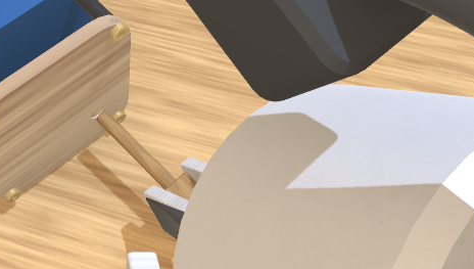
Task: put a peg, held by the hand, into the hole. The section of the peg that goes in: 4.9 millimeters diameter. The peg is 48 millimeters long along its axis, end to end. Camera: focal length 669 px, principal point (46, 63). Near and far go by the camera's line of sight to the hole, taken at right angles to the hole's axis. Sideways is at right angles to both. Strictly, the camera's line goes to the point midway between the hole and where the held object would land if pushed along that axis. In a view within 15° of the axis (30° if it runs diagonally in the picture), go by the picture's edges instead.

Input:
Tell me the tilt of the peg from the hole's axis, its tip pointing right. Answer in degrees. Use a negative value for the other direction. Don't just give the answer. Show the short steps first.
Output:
Tip at (101, 115)
30 mm back along its center line: (163, 178)
If it were straight, that would be at (160, 178)
The difference has a component of 3.1 px right
At about 3.09 px/mm, that's 3.1 / 3.09 = 1.0 mm
Its rear end leans asin(1.0 / 30) = 2° that way, so its tip points left
Final answer: -2
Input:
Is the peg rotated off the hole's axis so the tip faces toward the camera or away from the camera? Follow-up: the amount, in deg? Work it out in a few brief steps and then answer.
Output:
If it were straight, the peg would be seen about 68° from end-on
It's seen about 74° from end-on
Its rear end leans 74 - 68 = 6° away from the camera, so its tip points toward the camera
Final answer: 6° toward
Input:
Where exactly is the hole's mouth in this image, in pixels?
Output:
(97, 112)
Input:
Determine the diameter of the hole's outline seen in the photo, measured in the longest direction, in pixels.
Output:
15
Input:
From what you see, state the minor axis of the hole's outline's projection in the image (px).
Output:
6
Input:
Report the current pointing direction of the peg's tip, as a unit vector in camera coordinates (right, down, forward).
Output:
[-0.65, -0.65, 0.39]
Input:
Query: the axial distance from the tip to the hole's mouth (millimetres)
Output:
2.0
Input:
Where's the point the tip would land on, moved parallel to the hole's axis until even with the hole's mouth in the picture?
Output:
(97, 111)
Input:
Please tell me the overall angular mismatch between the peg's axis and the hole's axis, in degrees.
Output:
6
